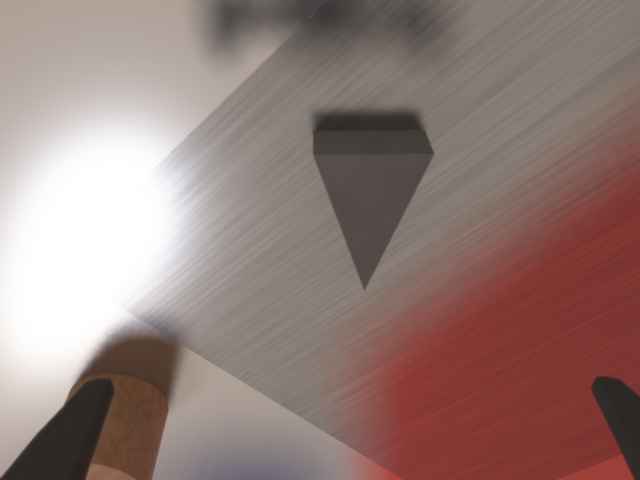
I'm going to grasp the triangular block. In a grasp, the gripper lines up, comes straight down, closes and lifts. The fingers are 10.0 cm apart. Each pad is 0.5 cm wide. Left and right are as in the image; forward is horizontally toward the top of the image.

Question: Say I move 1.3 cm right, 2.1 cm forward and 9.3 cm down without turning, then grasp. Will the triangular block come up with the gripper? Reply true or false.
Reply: false

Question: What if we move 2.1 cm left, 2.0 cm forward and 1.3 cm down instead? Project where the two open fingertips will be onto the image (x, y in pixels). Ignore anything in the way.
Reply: (1, 270) and (496, 270)

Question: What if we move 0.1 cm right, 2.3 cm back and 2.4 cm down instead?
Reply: (162, 364) and (531, 362)

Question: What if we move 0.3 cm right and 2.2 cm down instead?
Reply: (149, 307) and (566, 307)
